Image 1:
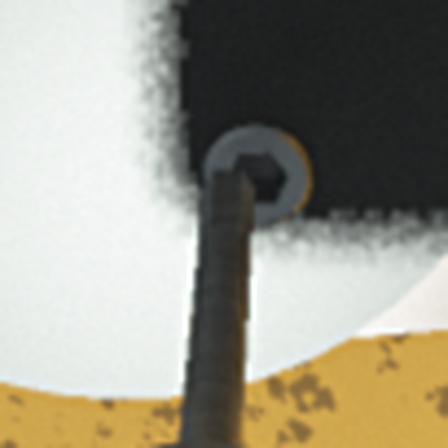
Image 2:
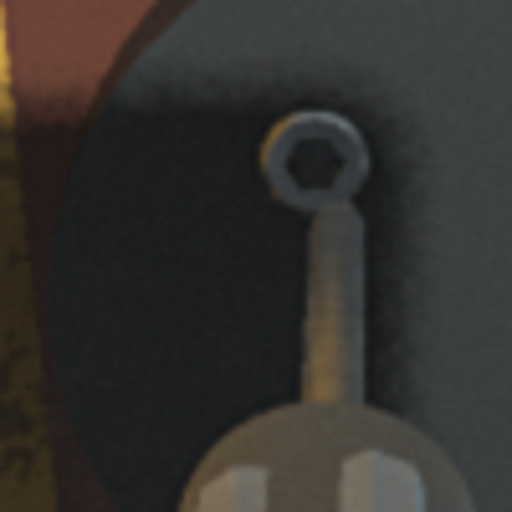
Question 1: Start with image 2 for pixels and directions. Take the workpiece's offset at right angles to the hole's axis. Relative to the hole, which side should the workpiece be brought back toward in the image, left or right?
Left
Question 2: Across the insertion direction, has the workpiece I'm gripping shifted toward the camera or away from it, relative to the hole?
It has shifted away from the camera.
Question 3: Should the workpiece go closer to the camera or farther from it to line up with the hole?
Closer
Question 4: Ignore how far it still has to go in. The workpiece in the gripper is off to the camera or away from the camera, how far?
Away from the camera, 2.0 mm.
